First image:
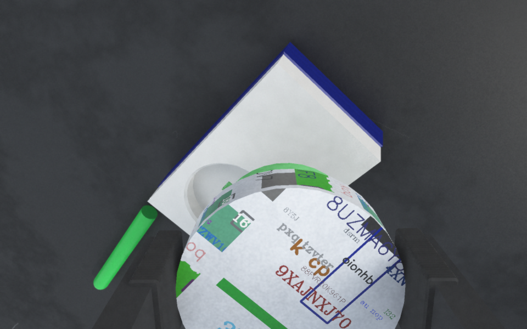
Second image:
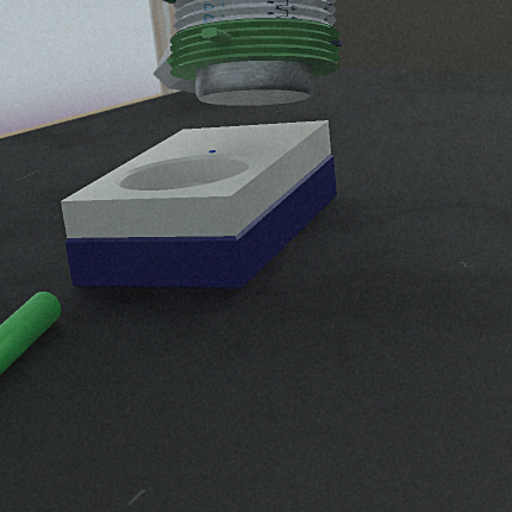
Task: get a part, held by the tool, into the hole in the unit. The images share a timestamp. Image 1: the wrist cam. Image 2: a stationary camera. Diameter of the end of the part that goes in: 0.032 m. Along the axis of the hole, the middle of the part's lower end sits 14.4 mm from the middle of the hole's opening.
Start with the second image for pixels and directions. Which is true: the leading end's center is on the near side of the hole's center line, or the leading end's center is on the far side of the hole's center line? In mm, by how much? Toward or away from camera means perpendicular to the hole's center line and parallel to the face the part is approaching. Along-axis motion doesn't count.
Far side, 15 mm

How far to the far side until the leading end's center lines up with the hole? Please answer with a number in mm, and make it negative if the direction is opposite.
-15

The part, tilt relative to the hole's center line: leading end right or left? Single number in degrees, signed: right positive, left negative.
-7

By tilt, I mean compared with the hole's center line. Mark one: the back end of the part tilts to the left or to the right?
right

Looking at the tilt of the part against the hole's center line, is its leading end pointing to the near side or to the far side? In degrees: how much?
Near side, 17°

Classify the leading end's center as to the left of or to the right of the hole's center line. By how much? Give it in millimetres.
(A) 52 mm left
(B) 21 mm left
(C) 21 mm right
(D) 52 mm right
C

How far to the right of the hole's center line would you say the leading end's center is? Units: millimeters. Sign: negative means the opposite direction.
21
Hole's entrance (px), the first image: (228, 204)
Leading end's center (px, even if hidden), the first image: (284, 220)
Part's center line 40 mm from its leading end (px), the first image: (289, 285)
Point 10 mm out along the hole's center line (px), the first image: (220, 219)
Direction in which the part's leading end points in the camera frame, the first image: [0.02, -0.29, 0.96]
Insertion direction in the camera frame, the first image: [0.23, -0.50, 0.84]
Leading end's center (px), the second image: (254, 98)
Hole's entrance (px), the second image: (183, 171)
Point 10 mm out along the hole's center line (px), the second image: (178, 135)
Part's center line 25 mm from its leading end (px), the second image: (254, 5)
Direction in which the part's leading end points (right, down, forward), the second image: [0.01, 1.00, 0.05]
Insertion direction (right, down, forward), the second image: [0.16, 0.93, 0.33]
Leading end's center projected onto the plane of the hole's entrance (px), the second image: (259, 149)
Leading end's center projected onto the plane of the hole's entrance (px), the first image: (291, 197)
